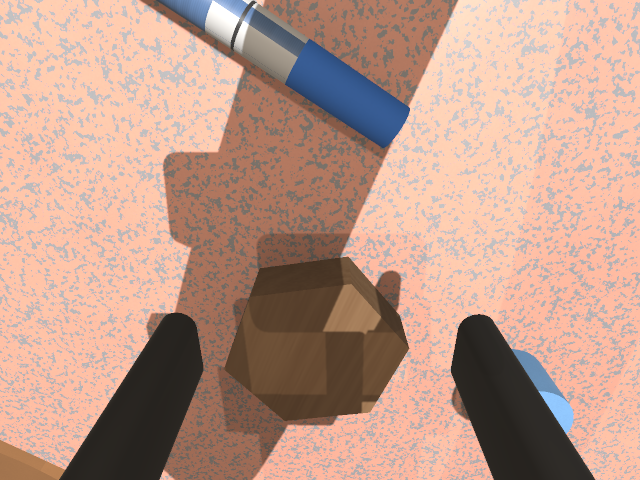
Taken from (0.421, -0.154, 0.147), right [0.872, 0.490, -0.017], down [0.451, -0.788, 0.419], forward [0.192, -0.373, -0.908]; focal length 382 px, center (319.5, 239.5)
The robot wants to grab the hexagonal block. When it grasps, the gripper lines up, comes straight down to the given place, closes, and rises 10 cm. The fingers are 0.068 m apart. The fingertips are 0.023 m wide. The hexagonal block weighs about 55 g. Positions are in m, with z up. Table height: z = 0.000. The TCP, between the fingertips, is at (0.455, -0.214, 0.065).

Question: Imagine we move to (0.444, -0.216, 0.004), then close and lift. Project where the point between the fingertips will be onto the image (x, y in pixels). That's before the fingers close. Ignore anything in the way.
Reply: (300, 239)

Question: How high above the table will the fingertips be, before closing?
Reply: 0.004 m

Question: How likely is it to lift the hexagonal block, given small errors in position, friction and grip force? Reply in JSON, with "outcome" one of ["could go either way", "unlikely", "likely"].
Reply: {"outcome": "unlikely"}

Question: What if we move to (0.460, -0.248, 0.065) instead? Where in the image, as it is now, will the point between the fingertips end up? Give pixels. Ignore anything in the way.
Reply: (285, 426)

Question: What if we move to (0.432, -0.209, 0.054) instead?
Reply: (265, 274)

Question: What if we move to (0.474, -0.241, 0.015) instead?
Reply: (333, 327)

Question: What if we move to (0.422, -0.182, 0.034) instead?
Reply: (283, 156)

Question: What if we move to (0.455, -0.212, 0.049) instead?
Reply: (329, 305)

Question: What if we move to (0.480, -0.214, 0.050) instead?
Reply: (395, 346)

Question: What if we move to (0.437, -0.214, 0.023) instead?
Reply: (284, 247)

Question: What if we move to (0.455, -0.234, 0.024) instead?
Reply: (300, 310)
